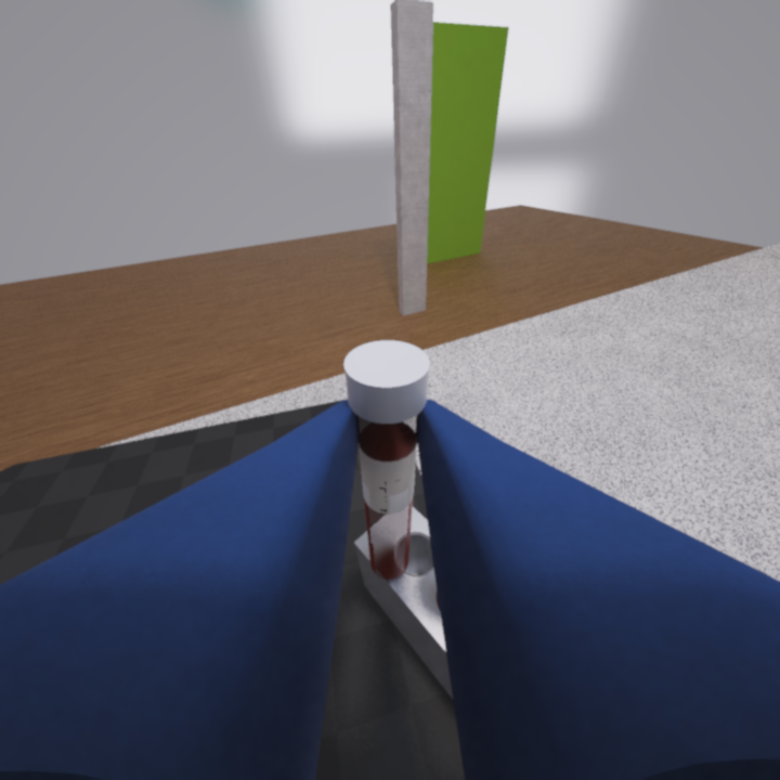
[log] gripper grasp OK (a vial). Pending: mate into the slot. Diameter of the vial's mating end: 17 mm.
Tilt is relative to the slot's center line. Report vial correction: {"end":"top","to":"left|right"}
{"end":"top","to":"left"}
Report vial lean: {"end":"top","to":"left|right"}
{"end":"top","to":"right"}
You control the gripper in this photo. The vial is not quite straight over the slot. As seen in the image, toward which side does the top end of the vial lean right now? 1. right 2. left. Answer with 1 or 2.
1
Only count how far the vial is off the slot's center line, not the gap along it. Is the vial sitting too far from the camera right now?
No
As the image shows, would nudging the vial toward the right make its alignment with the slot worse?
No
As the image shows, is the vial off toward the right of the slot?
No
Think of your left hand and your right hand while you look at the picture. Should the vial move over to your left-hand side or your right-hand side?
It should move over to the right-hand side.
